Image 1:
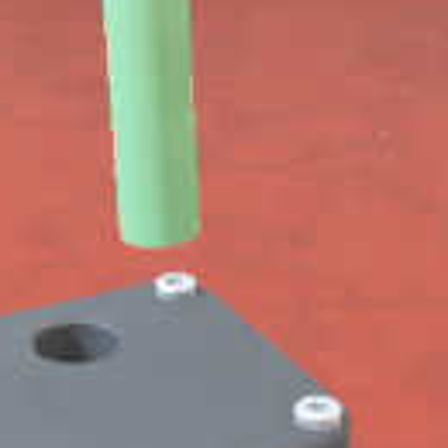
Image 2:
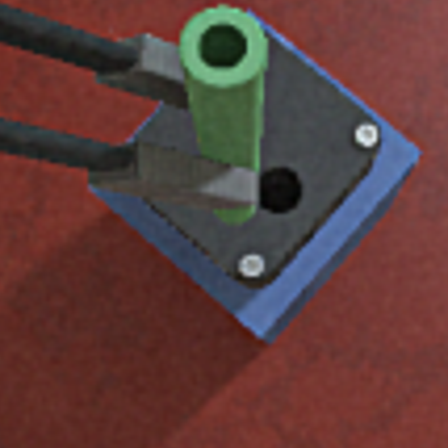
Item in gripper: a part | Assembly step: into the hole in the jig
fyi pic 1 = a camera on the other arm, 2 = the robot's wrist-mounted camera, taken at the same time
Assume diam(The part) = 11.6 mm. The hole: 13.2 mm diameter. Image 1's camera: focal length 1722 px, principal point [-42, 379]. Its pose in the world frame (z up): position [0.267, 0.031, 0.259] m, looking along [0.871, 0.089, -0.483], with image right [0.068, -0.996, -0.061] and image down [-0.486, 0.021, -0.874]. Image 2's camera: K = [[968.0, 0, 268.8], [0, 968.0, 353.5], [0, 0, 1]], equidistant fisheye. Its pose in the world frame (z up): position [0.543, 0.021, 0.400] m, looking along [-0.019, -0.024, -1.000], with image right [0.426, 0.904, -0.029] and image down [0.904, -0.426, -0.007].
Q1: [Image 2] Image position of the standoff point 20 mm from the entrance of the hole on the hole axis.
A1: [276, 176]
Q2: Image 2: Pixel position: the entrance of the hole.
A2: [278, 190]
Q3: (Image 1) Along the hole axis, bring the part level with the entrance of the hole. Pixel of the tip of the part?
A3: [160, 336]
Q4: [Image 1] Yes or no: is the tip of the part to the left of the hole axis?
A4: no
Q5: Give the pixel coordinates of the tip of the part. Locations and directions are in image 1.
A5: [159, 231]
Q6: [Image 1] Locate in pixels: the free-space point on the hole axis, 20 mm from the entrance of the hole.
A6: [72, 219]
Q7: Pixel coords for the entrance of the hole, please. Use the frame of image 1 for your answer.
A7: [76, 340]
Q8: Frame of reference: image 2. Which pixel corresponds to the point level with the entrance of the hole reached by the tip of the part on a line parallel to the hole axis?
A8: [238, 212]
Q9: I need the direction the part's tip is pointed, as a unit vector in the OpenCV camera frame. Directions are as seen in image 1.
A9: [0.11, 0.88, 0.46]
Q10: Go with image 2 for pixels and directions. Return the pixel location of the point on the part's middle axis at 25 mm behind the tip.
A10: [232, 184]
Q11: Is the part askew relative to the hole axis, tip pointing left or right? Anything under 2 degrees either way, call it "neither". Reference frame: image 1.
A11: right
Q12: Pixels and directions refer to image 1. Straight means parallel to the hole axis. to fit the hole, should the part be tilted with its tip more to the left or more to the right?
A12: left
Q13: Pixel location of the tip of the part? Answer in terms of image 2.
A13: [234, 202]
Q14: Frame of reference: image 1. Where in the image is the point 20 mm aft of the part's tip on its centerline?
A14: [152, 101]
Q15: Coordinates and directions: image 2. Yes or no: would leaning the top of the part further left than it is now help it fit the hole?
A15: yes
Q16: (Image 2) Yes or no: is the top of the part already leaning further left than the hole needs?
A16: no
